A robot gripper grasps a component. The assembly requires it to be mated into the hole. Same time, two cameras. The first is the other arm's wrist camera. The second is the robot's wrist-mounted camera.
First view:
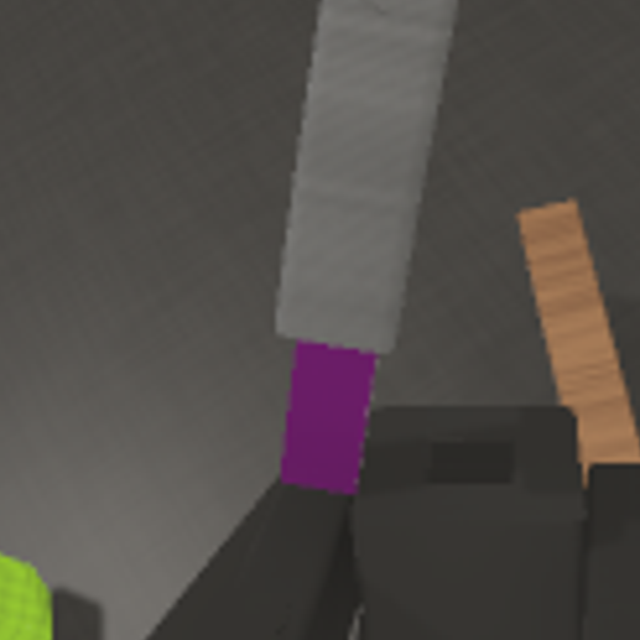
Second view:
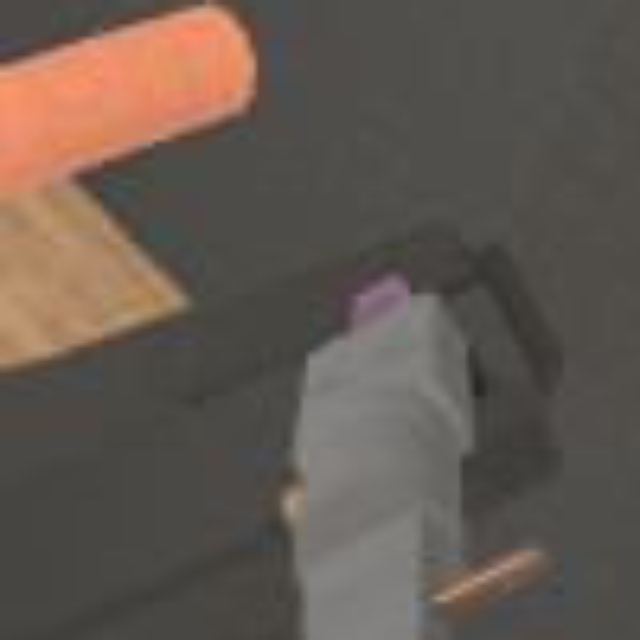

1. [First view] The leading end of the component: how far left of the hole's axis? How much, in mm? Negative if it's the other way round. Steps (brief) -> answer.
Tip at (321, 469), hole at (470, 460)
Gap along the axis ≈ 0.8 mm
Pushed straight in, it lands at (322, 476)
Its miss has a component of 148.7 px left
Scale that way ≈ 11.97 px/mm
Offset = 148.7 / 11.97 = 12.4 mm
=> 12.4

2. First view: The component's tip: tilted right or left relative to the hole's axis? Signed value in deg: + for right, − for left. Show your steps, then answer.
Tip at (321, 469)
30 mm back along its center line: (374, 120)
If it were straight, that would be at (292, 115)
The difference has a component of 81.5 px right
At about 13.71 px/mm, that's 81.5 / 13.71 = 5.9 mm
Its tail end leans asin(5.9 / 30) = 11° that way, so its tip points left
=> -11

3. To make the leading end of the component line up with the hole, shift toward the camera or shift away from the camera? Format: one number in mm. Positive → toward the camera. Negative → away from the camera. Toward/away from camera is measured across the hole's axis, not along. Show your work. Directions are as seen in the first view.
The first view: tip at (321, 469), hole at (470, 460)
The second view: tip at (389, 305), hole at (453, 379)
Let g be the gap along the axis, d the offset away from the first view's camera, and s the offset to the right in the first view
s ≈ -12.4 mm
In the first view it looks -0.4 mm out along the axis: 0.85 g + 0.53 d + 0.04 s = -0.4
In the second view it looks -6.2 mm out along the axis: 0.24 g - 0.77 d + 0.58 s = -6.2
Solving: g = 0.8 mm, d = -1.0 mm
=> -1.0
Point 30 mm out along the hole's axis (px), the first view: (461, 112)
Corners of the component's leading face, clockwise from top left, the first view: (290, 443), (362, 456), (355, 495), (279, 482)
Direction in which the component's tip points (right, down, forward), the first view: [-0.21, 0.90, 0.38]
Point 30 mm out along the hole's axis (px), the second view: (431, 443)
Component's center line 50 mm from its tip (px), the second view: (381, 489)
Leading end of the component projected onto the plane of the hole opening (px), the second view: (389, 304)
